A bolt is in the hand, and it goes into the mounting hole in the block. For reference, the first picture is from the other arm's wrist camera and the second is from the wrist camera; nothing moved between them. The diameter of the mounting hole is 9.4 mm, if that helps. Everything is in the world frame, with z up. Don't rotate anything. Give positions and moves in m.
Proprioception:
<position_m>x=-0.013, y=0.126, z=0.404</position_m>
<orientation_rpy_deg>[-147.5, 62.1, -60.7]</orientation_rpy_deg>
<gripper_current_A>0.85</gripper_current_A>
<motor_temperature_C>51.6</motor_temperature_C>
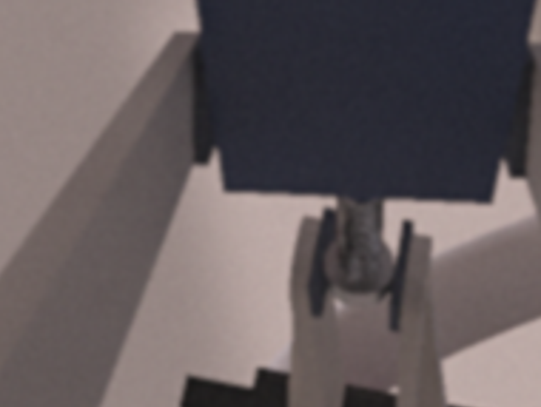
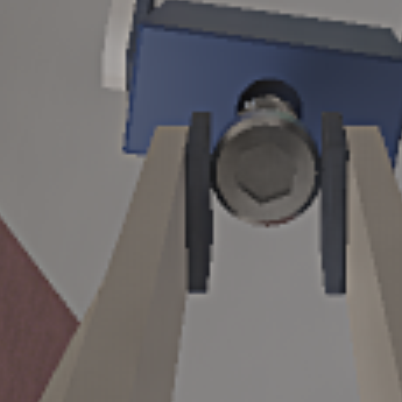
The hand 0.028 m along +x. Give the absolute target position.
x=0.015, y=0.126, z=0.404
